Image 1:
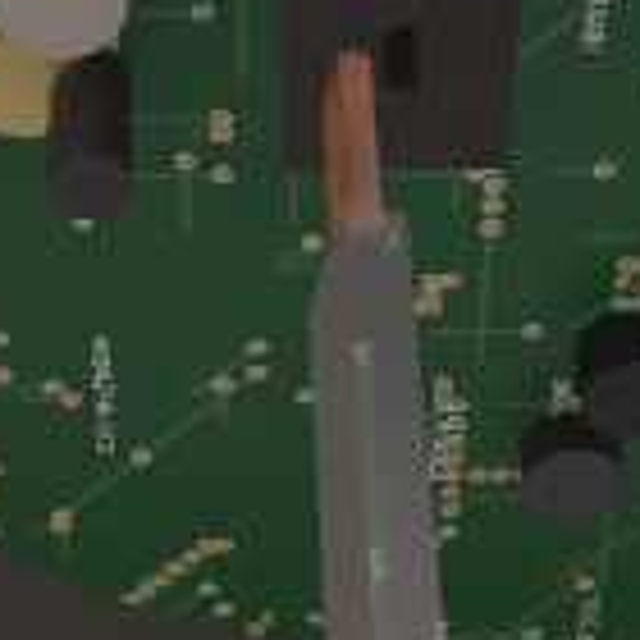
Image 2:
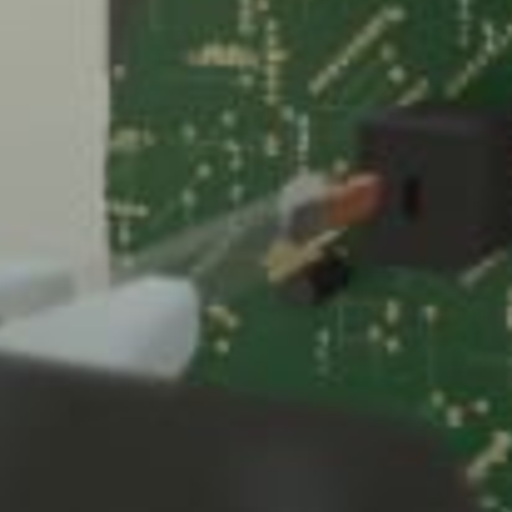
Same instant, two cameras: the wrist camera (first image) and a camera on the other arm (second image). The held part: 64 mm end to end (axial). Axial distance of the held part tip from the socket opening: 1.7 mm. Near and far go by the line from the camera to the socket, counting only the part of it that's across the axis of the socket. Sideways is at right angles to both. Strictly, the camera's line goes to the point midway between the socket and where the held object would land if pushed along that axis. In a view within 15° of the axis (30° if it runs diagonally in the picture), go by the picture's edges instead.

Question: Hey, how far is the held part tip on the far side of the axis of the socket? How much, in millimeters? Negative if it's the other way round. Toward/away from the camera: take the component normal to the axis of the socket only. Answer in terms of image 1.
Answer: -1.4
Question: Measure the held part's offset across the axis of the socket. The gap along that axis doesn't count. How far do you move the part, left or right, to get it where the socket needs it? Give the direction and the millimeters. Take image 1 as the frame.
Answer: 2.7 mm right
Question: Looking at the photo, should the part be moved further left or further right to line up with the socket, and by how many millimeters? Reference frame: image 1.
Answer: Further right, 2.7 mm
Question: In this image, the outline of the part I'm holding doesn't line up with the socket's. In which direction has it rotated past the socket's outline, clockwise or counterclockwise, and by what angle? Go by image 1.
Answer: Clockwise, 13°.
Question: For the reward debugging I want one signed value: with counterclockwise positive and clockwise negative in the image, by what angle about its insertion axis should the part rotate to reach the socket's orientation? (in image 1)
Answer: 13°
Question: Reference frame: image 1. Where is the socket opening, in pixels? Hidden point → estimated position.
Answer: (400, 60)
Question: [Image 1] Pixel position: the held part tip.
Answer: (343, 65)
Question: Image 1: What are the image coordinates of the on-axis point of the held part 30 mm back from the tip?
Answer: (375, 535)
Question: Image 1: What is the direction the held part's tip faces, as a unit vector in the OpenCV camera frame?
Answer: [-0.02, -0.76, 0.65]
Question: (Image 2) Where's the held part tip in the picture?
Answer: (376, 188)
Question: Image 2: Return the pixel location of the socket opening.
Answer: (410, 198)
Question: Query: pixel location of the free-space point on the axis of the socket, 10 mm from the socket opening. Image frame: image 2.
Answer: (365, 220)
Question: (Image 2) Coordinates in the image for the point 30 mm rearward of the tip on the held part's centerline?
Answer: (224, 258)
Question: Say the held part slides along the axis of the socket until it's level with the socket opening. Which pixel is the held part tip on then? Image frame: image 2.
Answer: (383, 184)
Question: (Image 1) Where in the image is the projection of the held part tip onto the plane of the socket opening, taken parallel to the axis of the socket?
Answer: (341, 42)
